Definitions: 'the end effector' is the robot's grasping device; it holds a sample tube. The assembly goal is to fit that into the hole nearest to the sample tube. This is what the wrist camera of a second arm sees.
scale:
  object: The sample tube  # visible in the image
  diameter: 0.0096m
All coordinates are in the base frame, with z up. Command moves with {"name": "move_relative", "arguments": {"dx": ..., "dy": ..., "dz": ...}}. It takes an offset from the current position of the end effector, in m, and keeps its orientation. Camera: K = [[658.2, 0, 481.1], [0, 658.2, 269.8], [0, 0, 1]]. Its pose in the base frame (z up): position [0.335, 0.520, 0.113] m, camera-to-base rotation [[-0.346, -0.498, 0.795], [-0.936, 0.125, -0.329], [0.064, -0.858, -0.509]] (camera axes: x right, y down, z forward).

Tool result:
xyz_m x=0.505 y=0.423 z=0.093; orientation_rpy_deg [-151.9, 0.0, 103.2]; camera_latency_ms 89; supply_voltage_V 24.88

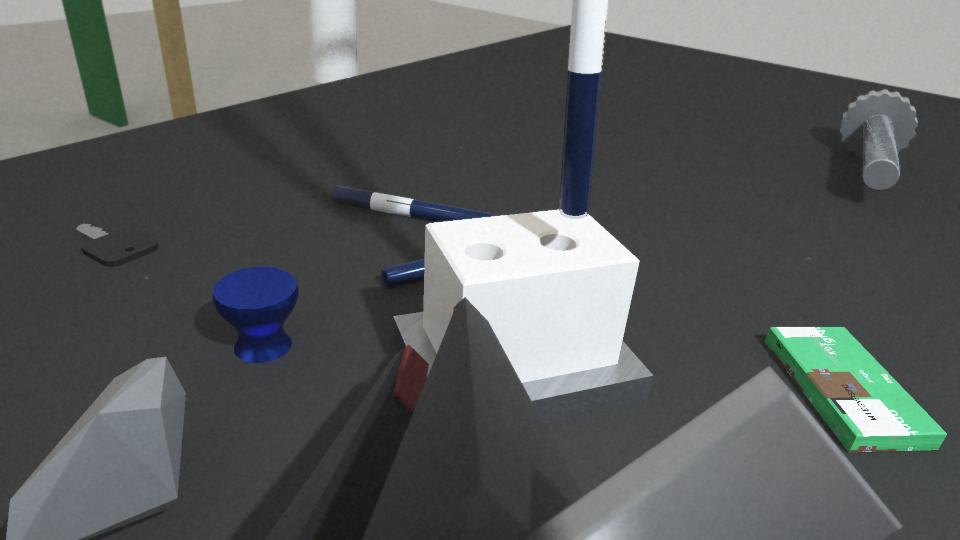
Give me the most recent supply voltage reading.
24.88 V
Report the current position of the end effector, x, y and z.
x=0.505 y=0.423 z=0.093
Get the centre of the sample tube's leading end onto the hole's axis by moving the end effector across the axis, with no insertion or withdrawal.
{"name": "move_relative", "arguments": {"dx": 0.005, "dy": 0.001, "dz": 0.000}}
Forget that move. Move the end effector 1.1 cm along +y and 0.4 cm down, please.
{"name": "move_relative", "arguments": {"dx": 0.000, "dy": 0.011, "dz": -0.004}}
